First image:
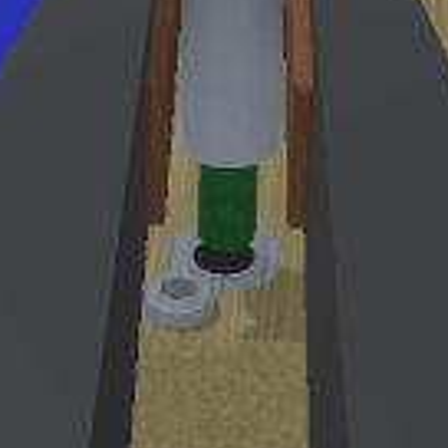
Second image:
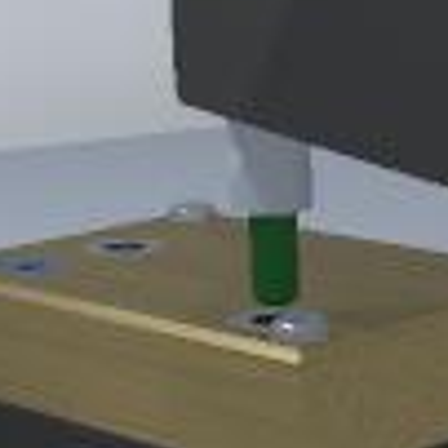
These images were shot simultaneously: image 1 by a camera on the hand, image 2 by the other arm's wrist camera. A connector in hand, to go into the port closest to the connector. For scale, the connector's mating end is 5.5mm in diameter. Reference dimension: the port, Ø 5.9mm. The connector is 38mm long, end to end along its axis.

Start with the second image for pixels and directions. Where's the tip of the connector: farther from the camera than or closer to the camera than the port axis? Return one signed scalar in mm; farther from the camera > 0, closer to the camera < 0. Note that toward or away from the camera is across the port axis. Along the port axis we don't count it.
0.1

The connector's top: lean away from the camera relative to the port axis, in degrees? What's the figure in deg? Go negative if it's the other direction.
0
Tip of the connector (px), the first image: x=226, y=239
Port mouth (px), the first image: x=224, y=256
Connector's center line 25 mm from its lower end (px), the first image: x=232, y=5
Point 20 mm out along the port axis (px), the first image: x=229, y=73
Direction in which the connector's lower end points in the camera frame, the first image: [-0.04, 0.89, 0.45]
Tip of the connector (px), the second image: x=276, y=302
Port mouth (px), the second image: x=275, y=319
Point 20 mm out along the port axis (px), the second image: x=268, y=145
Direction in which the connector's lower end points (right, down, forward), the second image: [0.03, 0.94, 0.33]
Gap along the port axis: 2.0 mm
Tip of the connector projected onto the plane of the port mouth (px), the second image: x=277, y=319
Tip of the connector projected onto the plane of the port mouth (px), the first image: x=226, y=256

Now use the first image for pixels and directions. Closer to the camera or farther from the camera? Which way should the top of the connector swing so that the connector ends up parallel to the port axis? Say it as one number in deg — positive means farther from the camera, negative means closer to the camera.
0

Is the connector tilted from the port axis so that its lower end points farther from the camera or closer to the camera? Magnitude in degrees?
0°

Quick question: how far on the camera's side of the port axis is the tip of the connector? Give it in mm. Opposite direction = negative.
0.1
